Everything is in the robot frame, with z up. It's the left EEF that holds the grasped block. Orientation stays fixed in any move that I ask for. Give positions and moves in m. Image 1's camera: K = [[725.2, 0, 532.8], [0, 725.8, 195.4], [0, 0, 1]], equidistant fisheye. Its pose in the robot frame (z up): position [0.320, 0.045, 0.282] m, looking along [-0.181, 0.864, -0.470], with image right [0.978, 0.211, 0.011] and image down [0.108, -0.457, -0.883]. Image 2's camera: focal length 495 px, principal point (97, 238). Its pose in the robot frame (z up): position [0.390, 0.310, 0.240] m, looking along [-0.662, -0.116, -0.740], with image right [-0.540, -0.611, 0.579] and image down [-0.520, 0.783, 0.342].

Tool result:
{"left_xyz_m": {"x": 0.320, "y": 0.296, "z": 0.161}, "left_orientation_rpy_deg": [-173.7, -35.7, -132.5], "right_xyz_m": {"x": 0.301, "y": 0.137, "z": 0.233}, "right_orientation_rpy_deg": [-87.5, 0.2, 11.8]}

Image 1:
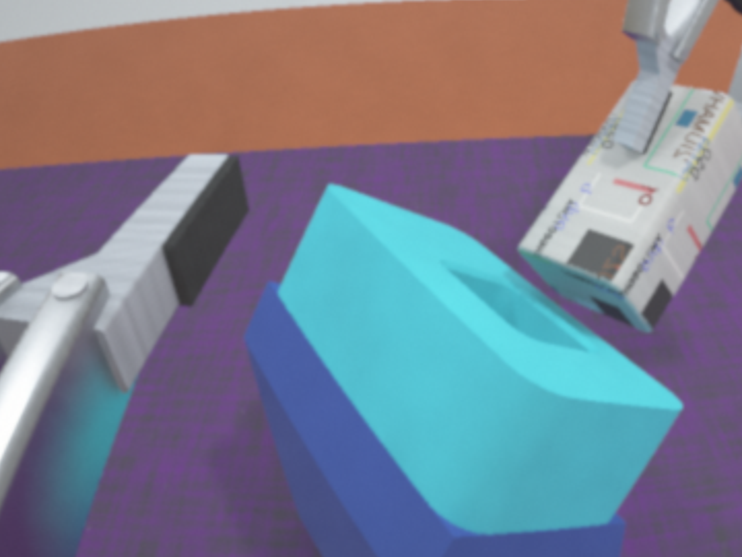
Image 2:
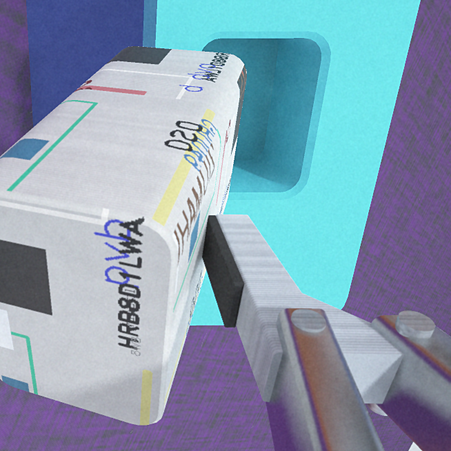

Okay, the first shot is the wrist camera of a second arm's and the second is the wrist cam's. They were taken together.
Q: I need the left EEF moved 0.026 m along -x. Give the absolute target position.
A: {"x": 0.294, "y": 0.296, "z": 0.161}

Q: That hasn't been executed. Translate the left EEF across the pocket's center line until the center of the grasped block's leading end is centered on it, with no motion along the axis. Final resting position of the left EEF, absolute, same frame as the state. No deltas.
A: {"x": 0.306, "y": 0.279, "z": 0.177}
